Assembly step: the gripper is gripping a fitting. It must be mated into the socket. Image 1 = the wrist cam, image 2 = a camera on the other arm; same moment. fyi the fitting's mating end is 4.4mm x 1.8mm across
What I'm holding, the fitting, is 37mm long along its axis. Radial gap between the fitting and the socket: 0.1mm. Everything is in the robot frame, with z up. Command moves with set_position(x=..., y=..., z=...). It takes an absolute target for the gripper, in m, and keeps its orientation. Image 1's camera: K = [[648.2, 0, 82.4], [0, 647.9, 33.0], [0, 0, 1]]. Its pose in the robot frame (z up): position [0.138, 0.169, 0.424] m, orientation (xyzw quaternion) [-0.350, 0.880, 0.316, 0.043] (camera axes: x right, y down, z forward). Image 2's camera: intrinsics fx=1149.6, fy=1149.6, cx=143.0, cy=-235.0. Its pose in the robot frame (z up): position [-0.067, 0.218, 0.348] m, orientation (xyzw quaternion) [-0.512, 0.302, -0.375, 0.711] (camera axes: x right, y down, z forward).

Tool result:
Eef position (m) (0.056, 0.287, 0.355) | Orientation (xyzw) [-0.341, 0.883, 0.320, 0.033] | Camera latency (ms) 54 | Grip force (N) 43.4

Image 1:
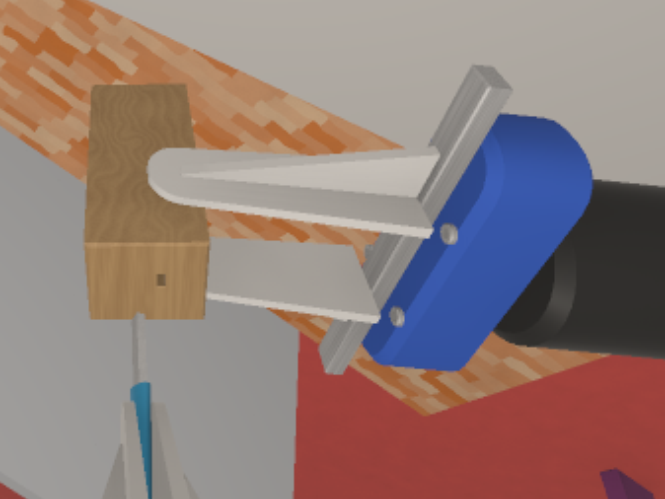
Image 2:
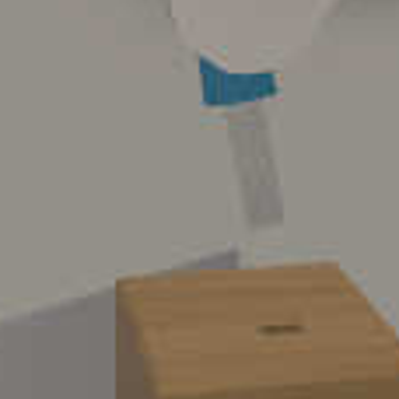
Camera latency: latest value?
54 ms
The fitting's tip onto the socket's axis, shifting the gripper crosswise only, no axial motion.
set_position(x=0.052, y=0.283, z=0.353)
